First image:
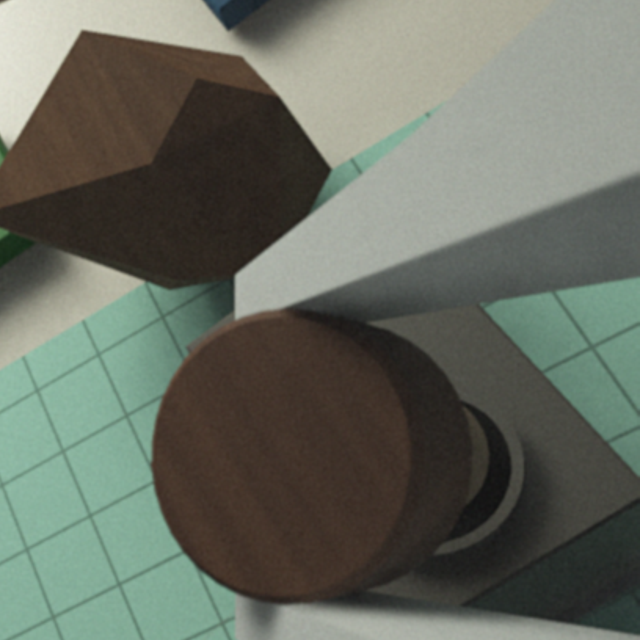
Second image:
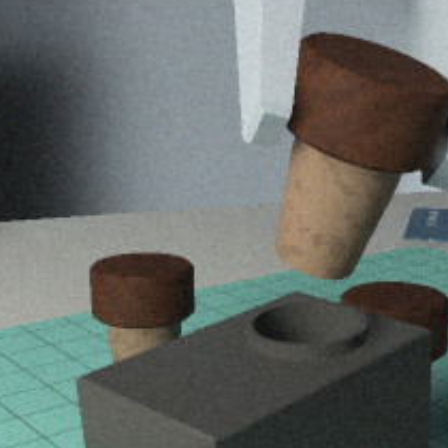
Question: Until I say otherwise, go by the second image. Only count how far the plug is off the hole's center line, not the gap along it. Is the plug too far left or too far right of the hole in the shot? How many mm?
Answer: Right, 2 mm
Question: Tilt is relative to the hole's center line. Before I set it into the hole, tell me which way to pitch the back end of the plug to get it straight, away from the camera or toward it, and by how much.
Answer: Away from the camera by 9°
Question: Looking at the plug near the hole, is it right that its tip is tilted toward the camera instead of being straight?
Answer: No
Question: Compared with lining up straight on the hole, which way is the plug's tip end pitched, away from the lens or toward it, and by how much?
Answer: Away from the lens, 9°
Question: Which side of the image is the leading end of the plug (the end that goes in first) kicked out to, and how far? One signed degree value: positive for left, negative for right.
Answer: 18°
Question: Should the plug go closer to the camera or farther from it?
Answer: Closer
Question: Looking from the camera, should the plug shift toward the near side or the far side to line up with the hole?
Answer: Near side
